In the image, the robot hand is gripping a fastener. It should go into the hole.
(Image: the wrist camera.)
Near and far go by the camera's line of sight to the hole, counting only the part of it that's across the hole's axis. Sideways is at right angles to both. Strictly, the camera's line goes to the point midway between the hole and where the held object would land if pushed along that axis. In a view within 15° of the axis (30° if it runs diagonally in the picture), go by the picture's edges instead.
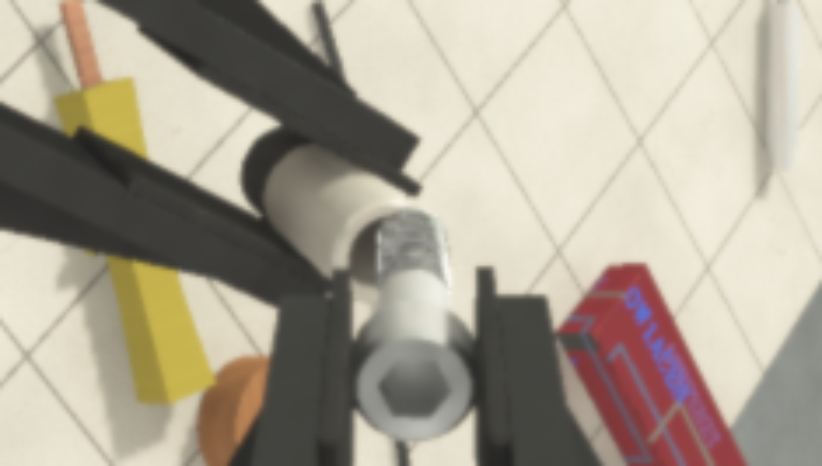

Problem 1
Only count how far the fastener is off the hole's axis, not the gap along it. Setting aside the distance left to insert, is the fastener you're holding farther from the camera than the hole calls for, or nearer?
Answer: Nearer
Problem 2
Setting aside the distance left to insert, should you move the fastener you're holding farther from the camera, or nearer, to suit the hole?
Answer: Farther
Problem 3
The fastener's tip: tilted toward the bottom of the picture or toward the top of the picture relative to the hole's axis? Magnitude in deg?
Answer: up, 18 deg
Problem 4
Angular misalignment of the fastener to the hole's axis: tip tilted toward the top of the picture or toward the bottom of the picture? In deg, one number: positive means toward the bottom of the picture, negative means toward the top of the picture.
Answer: -18
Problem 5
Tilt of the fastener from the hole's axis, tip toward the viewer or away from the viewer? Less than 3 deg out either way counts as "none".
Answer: away
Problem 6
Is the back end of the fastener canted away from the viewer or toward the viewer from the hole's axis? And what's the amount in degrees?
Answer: toward, 18 deg
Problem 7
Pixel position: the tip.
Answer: (413, 237)
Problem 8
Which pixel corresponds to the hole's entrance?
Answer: (386, 254)
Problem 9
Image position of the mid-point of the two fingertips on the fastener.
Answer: (414, 353)
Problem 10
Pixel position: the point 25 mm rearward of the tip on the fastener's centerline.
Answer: (414, 370)
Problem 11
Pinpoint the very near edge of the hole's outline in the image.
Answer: (358, 232)
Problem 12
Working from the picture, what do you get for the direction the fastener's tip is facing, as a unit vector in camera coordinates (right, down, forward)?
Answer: [0.04, -0.45, 0.89]
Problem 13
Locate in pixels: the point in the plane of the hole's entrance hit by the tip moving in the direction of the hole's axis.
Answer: (384, 215)
